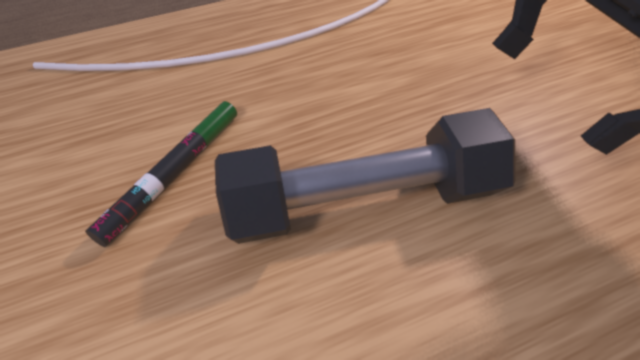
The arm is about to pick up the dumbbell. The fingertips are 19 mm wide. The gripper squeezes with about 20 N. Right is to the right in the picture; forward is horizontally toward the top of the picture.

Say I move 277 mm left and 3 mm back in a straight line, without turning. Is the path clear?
No
